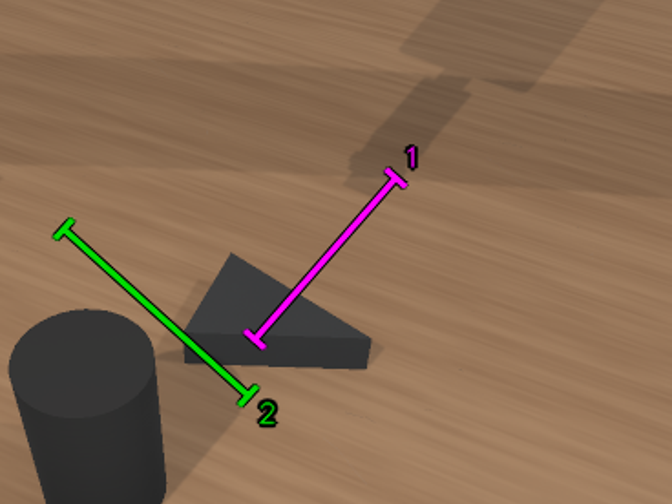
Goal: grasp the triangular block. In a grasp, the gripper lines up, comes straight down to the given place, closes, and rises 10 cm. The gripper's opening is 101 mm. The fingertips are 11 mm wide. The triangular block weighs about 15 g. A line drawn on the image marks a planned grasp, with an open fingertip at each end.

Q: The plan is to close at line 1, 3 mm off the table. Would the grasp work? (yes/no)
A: no
